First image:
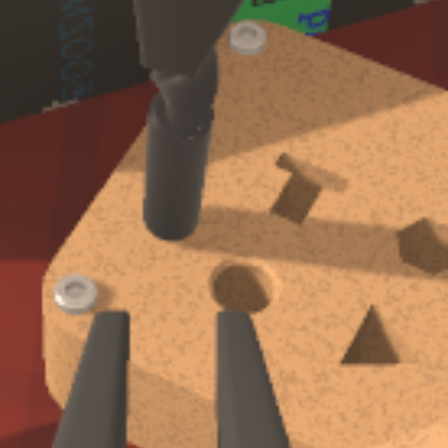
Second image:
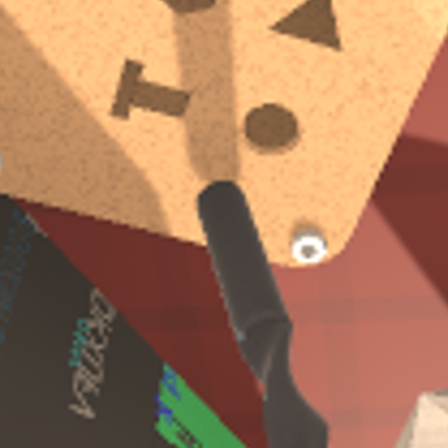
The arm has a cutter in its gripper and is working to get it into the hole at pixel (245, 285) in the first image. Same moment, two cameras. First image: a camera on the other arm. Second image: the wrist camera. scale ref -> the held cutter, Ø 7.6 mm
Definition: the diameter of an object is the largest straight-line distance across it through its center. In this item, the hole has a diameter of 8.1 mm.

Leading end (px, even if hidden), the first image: (170, 217)
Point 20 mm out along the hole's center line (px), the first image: (258, 191)
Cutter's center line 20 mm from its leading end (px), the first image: (177, 155)
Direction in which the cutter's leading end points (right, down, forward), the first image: [-0.03, 0.34, 0.94]
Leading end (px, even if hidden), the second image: (219, 198)
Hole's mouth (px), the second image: (270, 129)
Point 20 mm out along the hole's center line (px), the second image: (263, 212)
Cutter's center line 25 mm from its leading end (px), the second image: (254, 302)
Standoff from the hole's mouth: 2.3 mm
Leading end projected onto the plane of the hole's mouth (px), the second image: (220, 189)
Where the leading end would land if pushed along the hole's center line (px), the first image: (170, 227)
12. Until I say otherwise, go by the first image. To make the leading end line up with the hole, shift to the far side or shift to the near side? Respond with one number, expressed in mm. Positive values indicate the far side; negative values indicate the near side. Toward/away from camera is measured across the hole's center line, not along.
-8.2
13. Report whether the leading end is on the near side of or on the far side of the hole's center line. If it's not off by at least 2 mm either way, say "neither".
Far side
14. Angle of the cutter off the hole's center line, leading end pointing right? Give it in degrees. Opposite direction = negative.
-1
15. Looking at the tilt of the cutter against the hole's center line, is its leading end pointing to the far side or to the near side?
Far side
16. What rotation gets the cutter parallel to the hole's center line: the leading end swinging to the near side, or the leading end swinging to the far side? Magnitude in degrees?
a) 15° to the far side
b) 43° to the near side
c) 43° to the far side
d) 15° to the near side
d
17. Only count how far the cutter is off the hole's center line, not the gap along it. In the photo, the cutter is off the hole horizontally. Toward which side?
The left side
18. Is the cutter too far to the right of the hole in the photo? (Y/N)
N
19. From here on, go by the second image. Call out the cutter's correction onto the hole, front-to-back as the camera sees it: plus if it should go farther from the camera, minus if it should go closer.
-11.8 mm
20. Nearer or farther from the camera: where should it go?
nearer
